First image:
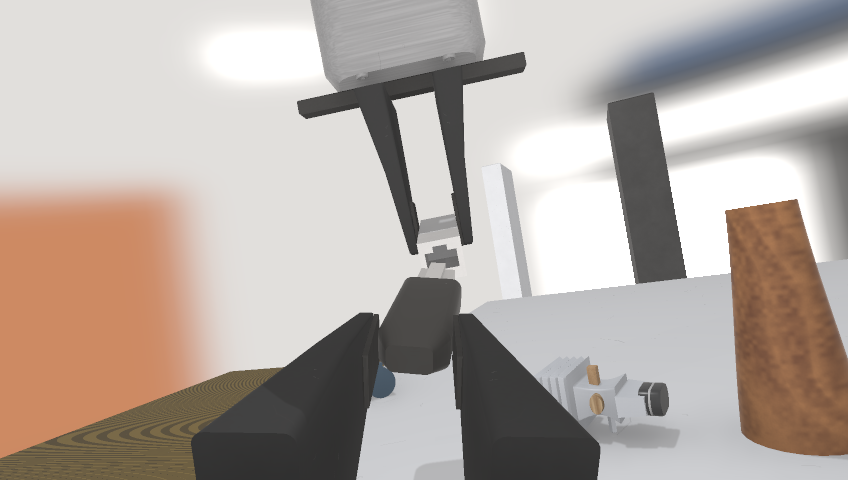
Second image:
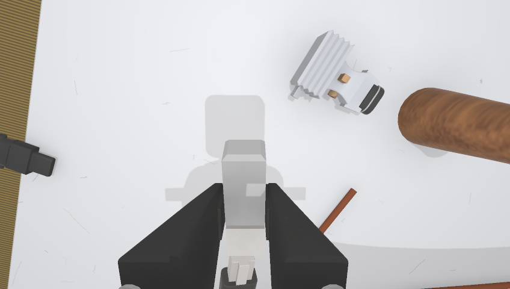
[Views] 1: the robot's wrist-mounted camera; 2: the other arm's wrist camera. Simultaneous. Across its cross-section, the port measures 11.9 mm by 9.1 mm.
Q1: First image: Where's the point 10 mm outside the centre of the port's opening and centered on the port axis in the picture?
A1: (442, 267)
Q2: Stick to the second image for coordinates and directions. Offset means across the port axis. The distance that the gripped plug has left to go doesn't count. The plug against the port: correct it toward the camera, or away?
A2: toward the camera
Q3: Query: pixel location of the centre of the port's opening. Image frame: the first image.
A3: (442, 260)
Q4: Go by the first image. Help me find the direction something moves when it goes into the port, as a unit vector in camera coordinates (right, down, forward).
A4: [0.02, -0.22, 0.97]
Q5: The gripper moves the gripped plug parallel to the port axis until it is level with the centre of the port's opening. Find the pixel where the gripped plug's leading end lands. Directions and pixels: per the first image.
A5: (438, 267)
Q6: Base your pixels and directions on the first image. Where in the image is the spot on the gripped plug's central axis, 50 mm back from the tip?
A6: (412, 350)
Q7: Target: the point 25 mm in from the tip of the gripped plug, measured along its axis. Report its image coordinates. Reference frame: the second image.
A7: (237, 286)
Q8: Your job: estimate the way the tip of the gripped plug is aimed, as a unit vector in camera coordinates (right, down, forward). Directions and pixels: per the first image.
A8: [0.15, -0.28, 0.95]
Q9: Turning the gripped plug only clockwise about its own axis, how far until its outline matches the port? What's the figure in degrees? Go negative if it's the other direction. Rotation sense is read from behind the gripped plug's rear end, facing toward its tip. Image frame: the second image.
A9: -12
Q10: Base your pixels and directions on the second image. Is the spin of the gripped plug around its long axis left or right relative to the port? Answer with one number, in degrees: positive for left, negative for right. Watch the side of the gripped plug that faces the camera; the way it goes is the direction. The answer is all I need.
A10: -12
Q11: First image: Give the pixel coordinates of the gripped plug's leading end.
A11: (438, 277)
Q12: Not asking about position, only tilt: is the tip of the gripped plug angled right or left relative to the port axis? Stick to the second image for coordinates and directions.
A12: right
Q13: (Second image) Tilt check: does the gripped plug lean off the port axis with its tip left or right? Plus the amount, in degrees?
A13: right, 8°
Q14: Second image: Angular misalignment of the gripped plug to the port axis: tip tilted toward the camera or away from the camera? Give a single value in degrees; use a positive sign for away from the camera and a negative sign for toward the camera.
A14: -2
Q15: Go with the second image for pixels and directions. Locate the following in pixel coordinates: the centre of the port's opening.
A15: (246, 242)
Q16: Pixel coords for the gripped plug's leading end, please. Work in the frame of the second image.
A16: (242, 255)
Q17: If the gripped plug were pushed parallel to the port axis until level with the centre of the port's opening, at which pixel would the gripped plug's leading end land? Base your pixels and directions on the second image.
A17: (242, 237)
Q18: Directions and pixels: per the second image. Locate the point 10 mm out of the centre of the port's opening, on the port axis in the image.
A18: (246, 257)
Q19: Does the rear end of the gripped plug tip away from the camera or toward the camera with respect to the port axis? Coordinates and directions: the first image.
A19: away
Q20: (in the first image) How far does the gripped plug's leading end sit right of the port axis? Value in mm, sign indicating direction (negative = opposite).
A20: -1.6
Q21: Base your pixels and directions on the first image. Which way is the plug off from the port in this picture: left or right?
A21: left
